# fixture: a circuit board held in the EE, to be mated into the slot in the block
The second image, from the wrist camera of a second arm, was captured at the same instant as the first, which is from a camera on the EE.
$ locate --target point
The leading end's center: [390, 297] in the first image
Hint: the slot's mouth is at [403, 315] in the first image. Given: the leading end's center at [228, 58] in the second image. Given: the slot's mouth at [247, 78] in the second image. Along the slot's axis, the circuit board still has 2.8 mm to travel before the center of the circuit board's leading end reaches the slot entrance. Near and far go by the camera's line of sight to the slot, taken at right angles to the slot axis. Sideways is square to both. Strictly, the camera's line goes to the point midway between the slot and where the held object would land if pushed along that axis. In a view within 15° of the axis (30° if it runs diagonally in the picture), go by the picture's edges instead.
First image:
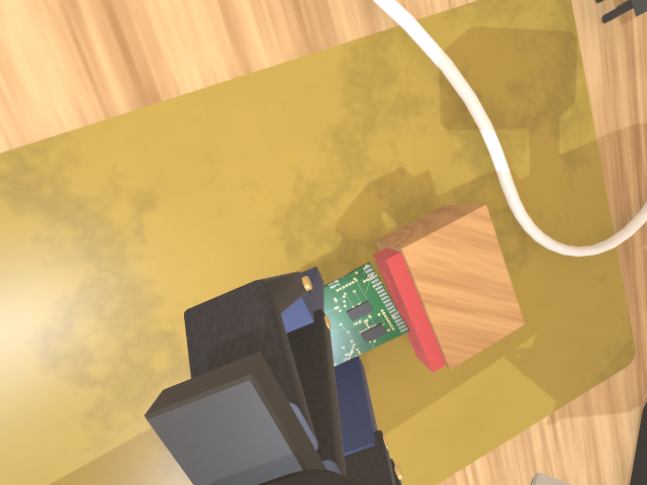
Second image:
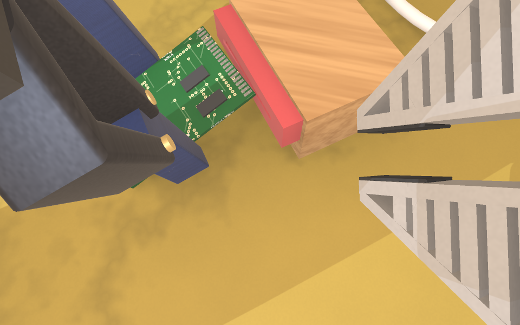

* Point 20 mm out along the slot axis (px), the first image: [368, 335]
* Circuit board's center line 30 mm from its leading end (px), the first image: [335, 324]
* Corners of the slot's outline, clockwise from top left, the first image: [387, 278], [389, 279], [419, 350], [417, 349]
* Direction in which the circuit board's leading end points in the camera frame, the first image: [0.86, -0.48, -0.17]
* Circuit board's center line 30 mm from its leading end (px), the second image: [170, 103]
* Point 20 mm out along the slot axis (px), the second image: [200, 96]
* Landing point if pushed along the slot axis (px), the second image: [234, 56]
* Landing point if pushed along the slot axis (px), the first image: [395, 294]

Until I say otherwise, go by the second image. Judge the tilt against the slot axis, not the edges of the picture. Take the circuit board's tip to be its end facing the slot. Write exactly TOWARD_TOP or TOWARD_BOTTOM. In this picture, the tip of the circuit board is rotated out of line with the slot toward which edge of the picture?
TOWARD_TOP

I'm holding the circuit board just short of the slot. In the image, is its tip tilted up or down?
Up

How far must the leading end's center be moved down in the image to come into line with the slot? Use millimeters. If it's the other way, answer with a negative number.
10

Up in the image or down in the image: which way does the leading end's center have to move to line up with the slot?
Down

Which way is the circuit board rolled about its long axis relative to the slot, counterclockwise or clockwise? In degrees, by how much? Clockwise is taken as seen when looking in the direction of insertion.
Clockwise, 1.2°

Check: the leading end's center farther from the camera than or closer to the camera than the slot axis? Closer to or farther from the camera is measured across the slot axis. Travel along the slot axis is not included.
Farther

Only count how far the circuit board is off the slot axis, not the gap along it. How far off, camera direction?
7 mm too far from the camera.

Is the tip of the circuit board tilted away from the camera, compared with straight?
No

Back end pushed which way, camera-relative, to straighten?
Toward the camera.

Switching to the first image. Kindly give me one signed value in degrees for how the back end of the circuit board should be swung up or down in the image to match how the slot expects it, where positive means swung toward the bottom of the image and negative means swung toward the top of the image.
+2.7°

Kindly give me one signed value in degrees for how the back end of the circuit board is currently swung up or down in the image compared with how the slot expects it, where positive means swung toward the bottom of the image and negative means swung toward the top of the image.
-2.7°
